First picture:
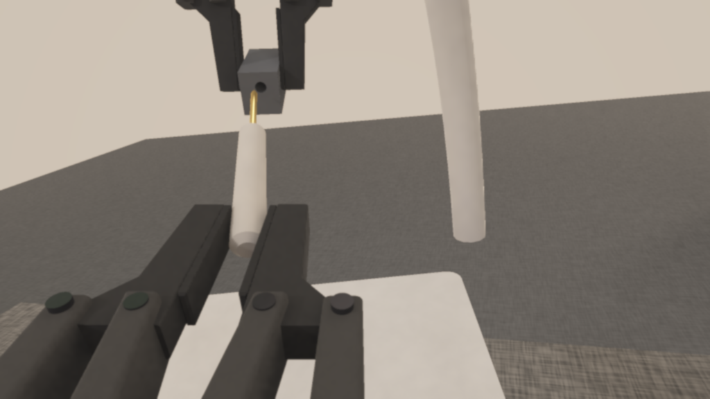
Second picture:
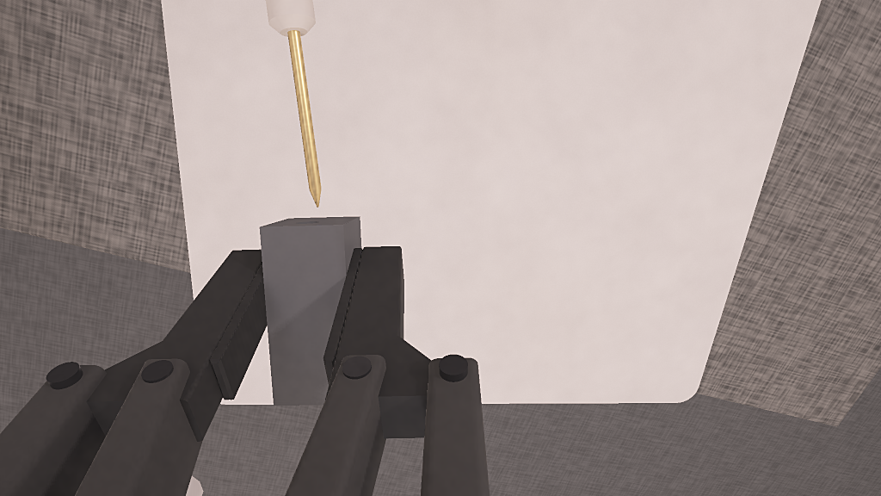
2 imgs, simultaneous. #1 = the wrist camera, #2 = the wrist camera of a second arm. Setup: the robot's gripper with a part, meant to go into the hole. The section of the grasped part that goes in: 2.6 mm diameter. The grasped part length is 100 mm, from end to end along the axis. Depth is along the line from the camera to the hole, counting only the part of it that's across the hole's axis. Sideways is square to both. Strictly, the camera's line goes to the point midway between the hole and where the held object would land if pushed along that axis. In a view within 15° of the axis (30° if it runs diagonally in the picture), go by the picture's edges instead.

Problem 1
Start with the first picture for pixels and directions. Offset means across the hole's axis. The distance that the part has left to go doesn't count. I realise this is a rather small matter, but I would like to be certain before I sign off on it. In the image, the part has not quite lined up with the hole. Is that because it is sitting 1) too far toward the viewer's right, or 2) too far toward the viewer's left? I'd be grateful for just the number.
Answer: 2
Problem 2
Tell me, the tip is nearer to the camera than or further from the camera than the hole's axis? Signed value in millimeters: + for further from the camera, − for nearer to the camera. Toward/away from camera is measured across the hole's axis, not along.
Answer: +1.1
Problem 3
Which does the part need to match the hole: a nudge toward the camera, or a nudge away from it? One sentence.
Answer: It needs a nudge toward the camera.
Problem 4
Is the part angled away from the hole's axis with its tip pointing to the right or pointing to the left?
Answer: Left
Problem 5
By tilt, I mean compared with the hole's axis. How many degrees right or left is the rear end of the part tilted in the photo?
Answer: 7° right.
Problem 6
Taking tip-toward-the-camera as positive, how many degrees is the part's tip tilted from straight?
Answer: 2 degrees
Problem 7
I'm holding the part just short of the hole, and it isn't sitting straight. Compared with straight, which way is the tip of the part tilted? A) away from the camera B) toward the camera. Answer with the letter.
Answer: B
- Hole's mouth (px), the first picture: (260, 87)
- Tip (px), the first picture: (254, 90)
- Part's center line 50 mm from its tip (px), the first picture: (251, 149)
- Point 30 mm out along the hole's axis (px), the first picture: (252, 113)
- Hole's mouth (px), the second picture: (307, 222)
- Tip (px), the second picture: (317, 207)
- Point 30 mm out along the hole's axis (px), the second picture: (298, 80)
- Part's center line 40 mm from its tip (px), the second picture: (292, 20)
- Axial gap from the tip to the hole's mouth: 3.3 mm
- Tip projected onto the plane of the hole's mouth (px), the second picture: (318, 222)
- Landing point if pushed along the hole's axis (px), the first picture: (255, 87)
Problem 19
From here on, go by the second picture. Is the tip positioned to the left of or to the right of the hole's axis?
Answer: Right
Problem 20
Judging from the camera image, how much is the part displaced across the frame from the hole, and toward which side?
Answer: 2.4 mm toward the right
